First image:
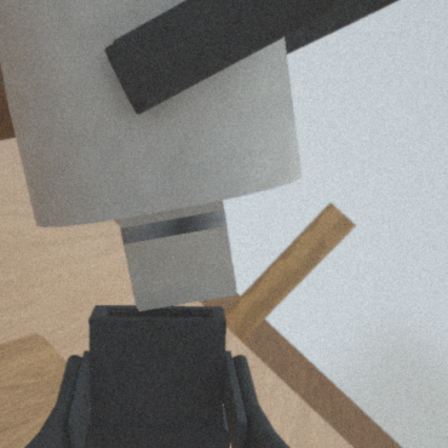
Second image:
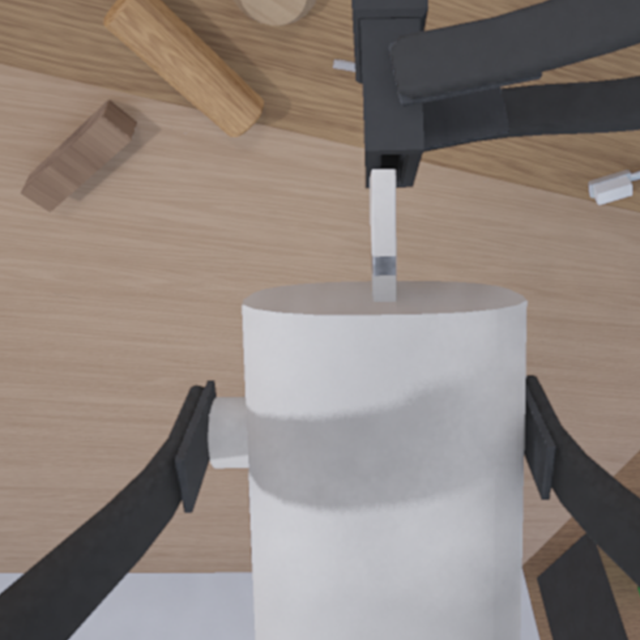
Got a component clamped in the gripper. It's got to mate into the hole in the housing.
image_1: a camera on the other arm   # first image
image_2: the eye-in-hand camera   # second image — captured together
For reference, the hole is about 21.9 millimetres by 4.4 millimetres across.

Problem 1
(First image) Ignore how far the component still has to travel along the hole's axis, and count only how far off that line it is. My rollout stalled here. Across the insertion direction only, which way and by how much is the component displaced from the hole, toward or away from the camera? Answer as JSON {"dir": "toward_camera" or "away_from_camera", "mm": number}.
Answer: {"dir": "away_from_camera", "mm": 2.1}
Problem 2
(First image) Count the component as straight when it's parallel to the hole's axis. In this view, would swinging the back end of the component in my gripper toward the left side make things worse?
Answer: Yes
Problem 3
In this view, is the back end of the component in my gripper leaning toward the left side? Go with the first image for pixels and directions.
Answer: Yes
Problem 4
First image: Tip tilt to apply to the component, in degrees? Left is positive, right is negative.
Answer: +11°
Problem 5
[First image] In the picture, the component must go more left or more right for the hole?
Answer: More left
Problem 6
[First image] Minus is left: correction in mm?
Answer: -6.1 mm
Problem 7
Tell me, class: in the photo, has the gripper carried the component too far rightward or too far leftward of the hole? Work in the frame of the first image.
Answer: It has carried it too far rightward.
